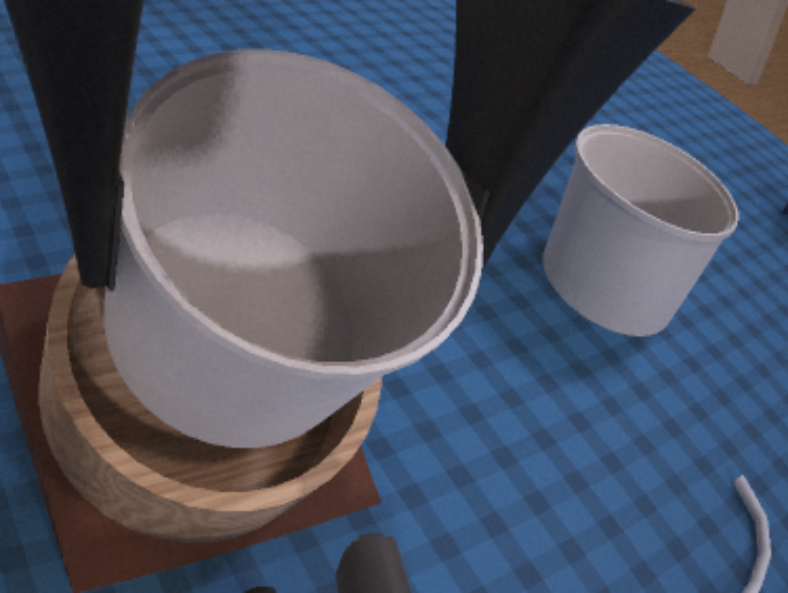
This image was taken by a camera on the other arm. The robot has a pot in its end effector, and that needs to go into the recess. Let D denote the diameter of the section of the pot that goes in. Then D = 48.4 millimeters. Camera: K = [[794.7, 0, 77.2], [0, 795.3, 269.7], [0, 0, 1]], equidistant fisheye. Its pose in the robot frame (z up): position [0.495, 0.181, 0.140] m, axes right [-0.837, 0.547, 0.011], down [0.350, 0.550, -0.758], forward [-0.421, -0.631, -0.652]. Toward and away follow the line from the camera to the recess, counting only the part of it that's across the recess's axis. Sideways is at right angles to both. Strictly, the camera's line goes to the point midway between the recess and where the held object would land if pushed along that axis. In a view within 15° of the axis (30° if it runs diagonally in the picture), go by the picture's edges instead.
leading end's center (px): [234, 321]
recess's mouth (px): [223, 339]
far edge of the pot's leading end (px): [286, 233]
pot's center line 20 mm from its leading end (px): [267, 266]
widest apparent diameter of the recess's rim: 308 px
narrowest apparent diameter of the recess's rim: 269 px
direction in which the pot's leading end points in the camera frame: [-0.10, 0.50, 0.86]
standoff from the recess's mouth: 0.1 cm
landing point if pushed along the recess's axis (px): [232, 324]
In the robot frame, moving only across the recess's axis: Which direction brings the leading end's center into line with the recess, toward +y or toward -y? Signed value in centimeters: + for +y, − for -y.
0.1
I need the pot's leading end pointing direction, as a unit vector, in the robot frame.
[-0.10, -0.32, -0.94]
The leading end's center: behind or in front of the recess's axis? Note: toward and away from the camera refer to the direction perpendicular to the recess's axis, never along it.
behind
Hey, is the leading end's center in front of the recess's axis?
no
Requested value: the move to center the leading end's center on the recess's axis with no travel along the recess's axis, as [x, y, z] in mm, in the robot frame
[3.4, 1.4, -0.8]
